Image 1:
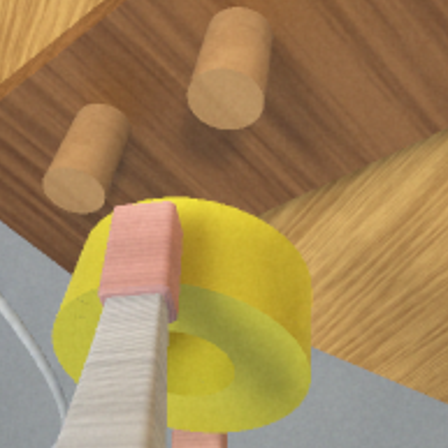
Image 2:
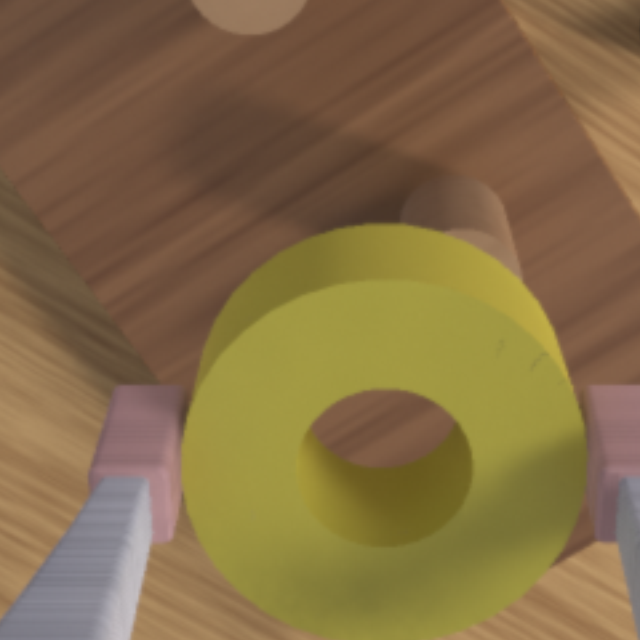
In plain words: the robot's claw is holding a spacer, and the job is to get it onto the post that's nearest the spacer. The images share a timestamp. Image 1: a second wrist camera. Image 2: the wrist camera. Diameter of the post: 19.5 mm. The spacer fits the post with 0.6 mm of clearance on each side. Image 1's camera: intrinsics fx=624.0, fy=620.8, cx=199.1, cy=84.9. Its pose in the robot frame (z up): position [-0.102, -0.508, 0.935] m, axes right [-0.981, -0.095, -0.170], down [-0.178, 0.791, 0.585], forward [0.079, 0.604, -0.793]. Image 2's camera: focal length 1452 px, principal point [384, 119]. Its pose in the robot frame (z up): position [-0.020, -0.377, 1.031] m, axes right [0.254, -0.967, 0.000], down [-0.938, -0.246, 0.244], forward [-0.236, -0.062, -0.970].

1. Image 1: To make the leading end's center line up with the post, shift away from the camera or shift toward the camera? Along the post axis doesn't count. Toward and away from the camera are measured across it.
toward

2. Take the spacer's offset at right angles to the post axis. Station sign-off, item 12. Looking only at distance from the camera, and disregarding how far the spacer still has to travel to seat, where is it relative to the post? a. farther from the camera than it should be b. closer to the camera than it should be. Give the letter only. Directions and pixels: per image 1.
a

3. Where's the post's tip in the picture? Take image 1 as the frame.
[225, 100]

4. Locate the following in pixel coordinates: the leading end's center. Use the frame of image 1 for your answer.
[195, 279]

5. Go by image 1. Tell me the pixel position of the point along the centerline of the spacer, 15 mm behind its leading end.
[182, 344]

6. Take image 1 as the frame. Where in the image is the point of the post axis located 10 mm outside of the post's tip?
[219, 125]

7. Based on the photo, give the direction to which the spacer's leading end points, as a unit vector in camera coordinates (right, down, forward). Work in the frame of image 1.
[0.15, -0.57, 0.81]

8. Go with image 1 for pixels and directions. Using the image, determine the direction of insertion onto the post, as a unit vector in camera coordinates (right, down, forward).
[0.17, -0.59, 0.79]

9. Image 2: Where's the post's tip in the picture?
[462, 286]

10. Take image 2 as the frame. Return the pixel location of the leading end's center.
[381, 396]

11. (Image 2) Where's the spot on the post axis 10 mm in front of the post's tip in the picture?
[465, 310]

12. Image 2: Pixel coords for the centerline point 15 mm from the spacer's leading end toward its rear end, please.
[384, 451]

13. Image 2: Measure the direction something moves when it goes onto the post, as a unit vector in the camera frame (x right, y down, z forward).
[0.00, -0.24, 0.97]

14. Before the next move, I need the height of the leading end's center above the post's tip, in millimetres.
44.8 mm

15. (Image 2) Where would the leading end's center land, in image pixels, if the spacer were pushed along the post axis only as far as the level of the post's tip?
[382, 276]

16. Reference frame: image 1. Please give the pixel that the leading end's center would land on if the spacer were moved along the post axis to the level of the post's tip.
[224, 138]
